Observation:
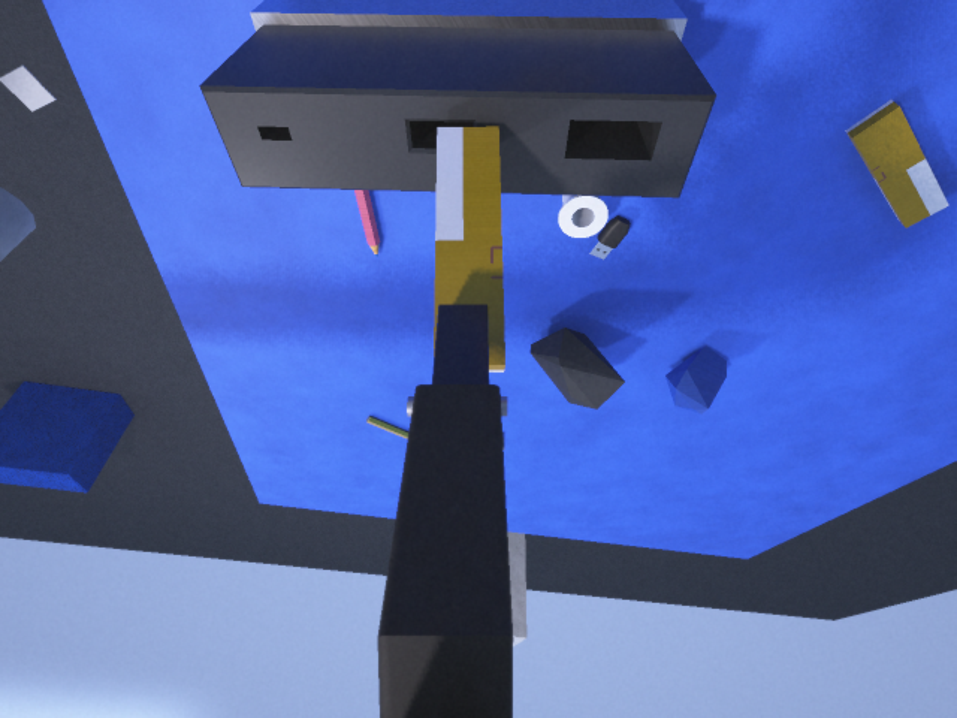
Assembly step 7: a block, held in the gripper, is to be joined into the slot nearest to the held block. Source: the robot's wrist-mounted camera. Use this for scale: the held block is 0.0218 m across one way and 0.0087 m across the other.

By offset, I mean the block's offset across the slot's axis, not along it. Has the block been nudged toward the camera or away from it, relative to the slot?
Toward it
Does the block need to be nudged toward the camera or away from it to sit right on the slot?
Away from it
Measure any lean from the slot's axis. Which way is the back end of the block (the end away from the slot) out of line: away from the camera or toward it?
Away from the camera
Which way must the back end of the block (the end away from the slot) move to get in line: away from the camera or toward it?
Toward it
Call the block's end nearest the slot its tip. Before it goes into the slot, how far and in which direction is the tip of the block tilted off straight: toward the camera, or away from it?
23° toward the camera
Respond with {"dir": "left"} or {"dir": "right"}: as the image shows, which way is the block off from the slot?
{"dir": "right"}
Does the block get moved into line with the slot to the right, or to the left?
left
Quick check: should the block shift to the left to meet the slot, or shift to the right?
It should shift to the left.
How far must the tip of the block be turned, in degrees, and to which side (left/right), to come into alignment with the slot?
8 degrees, right
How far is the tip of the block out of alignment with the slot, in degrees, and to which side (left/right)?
8 degrees, left
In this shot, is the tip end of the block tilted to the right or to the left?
It's tilted to the left.
